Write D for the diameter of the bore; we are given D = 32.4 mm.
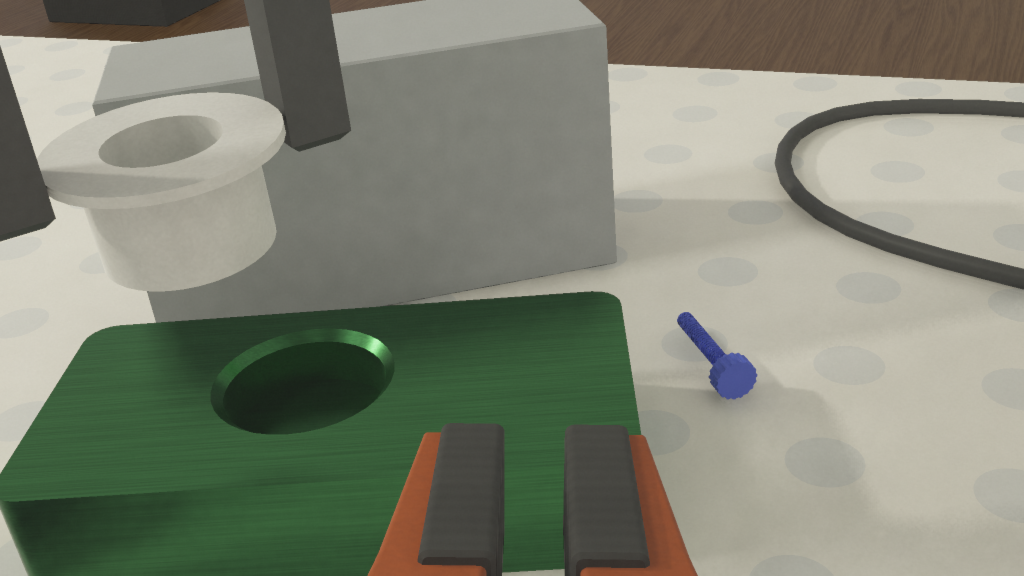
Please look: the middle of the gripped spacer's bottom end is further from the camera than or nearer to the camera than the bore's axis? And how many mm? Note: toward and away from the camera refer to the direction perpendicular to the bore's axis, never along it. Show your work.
Bottom at (191, 245), bore at (303, 377)
Gap along the axis ≈ 34.2 mm
Pushed straight in, it lands at (232, 401)
Its miss has a component of 5.2 px nearer to the camera
Scale that way ≈ 2.77 px/mm
Offset = 5.2 / 2.77 = 1.9 mm
So: nearer, 1.9 mm
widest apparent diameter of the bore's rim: 166 px
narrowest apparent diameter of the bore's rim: 88 px
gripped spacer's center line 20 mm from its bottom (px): (162, 143)
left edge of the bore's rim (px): (221, 398)
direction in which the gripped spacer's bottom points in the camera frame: [0.09, 0.84, 0.53]
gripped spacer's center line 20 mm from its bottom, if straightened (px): (163, 141)
